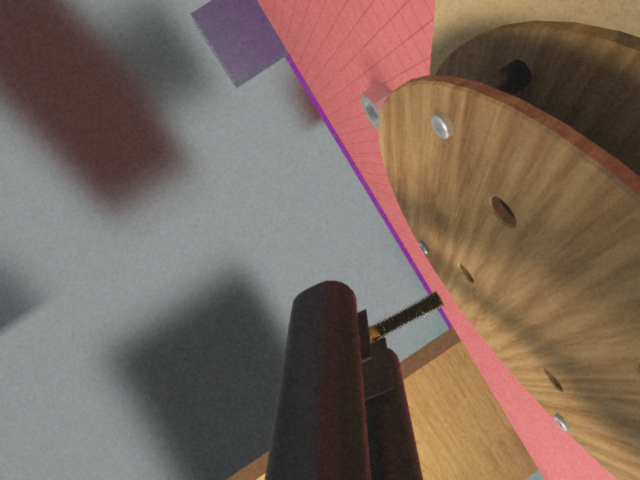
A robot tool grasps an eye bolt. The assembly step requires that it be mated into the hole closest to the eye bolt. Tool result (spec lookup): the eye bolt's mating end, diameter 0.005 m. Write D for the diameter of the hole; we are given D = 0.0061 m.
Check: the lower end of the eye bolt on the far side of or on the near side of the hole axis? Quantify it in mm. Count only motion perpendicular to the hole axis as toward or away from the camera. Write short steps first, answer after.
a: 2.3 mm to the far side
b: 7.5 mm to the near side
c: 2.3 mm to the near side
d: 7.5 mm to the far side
Tip at [439, 298], hole at [465, 273]
Gap along the axis ≈ 9.3 mm
Pushed straight in, it lands at [467, 279]
Its miss has a component of 2.1 px to the far side
Scale that way ≈ 0.92 px/mm
Offset = 2.1 / 0.92 = 2.3 mm
Answer: a

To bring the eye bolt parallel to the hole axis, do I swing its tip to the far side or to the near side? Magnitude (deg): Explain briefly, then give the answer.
If it were straight, the eye bolt would be seen about 80° from end-on
It's seen about 84° from end-on
Its rear end leans 84 - 80 = 4° to the far side, so its tip points to the near side
Answer: Far side, 4°

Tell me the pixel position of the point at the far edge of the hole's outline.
[463, 275]

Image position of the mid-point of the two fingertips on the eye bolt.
[347, 336]

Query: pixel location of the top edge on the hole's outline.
[458, 264]

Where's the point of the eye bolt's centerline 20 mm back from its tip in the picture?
[376, 331]

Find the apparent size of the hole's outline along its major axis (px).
23 px

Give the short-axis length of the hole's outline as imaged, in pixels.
6 px

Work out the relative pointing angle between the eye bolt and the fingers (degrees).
80°

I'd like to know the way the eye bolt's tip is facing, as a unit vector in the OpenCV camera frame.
[0.87, -0.49, -0.08]

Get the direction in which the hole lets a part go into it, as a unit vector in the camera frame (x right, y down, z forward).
[0.83, -0.55, 0.02]
